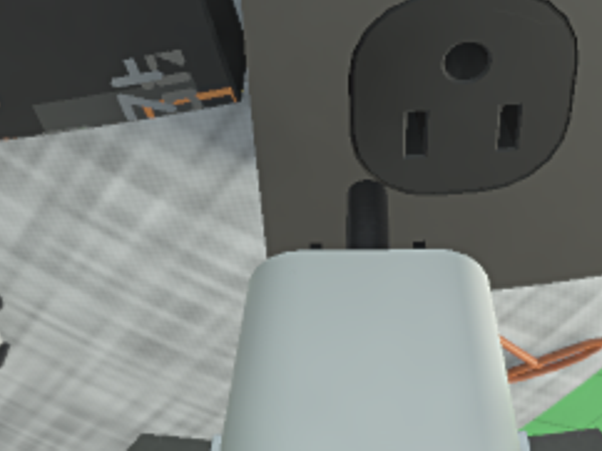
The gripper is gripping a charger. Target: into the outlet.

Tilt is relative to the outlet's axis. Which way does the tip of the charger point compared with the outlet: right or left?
Right
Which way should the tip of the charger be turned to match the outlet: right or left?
Left
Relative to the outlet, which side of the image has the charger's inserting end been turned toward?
Right
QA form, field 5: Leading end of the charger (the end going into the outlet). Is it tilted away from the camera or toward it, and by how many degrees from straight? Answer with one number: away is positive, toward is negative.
3°
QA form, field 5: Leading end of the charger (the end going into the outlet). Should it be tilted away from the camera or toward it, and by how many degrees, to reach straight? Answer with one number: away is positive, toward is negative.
-3°
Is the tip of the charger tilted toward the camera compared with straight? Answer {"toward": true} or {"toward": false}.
{"toward": false}
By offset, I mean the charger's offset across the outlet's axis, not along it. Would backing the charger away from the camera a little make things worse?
Yes
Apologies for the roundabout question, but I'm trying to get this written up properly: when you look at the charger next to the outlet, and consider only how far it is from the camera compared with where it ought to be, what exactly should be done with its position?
Move it closer to the camera
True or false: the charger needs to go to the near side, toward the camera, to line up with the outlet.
True
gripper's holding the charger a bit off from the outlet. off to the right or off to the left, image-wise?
to the left
